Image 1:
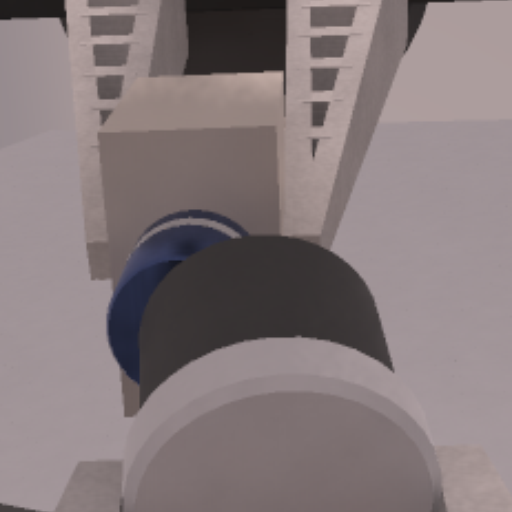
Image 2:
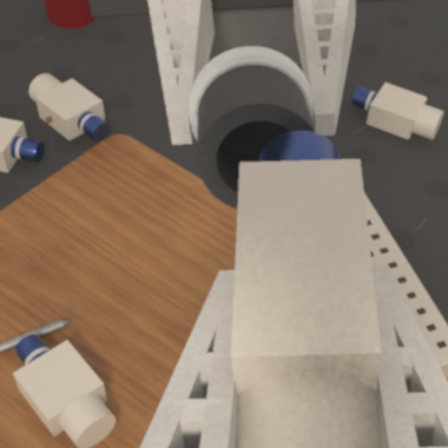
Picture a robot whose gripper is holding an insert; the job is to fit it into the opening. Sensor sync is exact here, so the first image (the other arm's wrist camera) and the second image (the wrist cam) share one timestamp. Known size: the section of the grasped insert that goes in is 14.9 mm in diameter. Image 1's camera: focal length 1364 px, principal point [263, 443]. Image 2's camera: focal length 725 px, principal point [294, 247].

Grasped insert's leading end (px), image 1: [182, 331]
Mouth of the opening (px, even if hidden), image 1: [260, 340]
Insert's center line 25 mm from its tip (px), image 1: [202, 256]
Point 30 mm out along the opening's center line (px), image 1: [238, 192]
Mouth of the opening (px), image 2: [259, 160]
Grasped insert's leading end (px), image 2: [299, 160]
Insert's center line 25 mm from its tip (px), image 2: [302, 267]
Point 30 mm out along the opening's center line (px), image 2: [274, 256]
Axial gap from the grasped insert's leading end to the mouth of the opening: 2.0 mm
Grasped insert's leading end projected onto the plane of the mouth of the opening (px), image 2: [298, 154]
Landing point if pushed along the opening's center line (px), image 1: [183, 343]

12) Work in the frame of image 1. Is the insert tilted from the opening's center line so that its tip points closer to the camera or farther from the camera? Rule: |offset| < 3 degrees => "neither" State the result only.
Closer

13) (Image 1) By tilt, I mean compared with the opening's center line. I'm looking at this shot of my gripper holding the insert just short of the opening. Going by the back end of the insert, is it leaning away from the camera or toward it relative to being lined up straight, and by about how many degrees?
Away from the camera, 14°

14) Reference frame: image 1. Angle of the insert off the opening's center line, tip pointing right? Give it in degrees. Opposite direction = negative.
-6

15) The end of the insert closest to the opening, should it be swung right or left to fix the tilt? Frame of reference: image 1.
It should be swung right.

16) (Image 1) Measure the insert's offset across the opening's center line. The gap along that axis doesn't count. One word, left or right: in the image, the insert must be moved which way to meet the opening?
right

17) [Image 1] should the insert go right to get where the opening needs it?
yes
